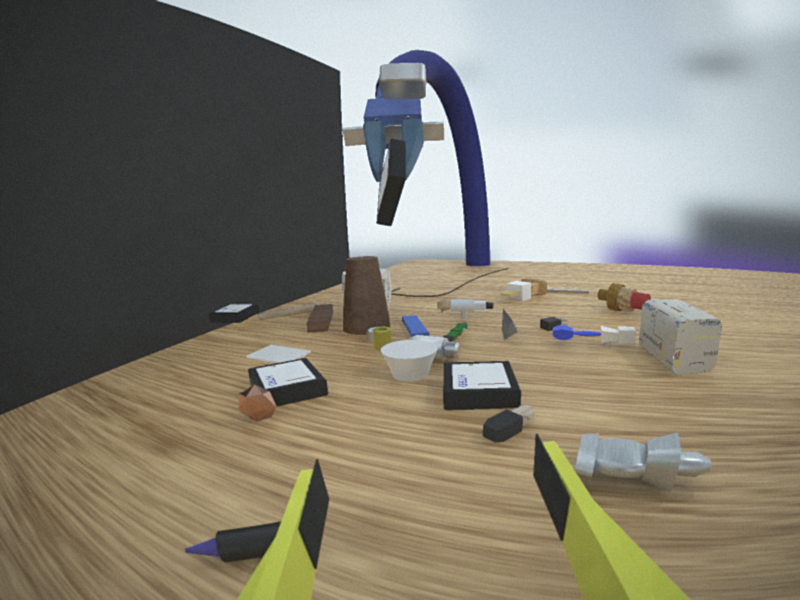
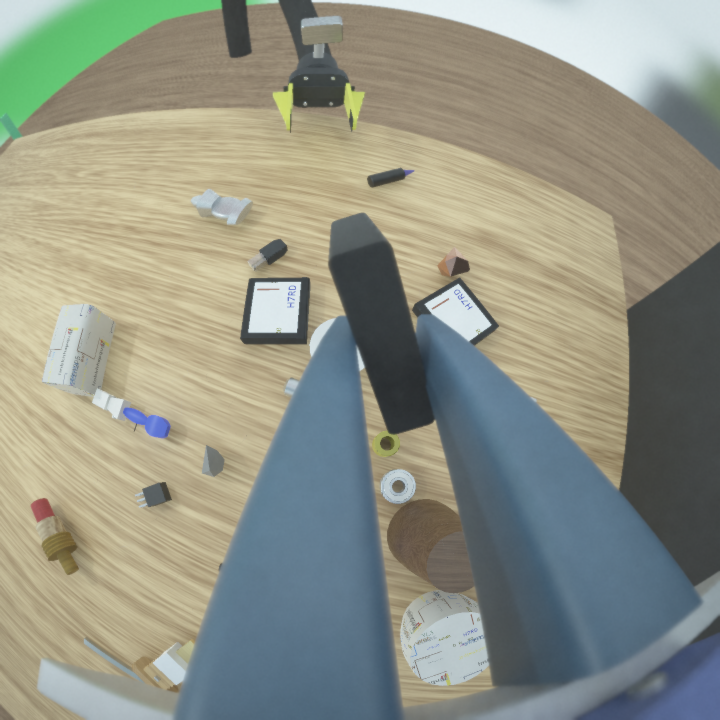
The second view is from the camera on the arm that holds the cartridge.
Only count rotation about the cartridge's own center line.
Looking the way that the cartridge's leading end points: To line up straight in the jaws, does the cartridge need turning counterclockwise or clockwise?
clockwise
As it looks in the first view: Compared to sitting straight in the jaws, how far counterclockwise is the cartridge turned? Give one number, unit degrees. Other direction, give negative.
-17
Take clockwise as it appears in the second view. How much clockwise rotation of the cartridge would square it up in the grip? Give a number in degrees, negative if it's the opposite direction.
+17
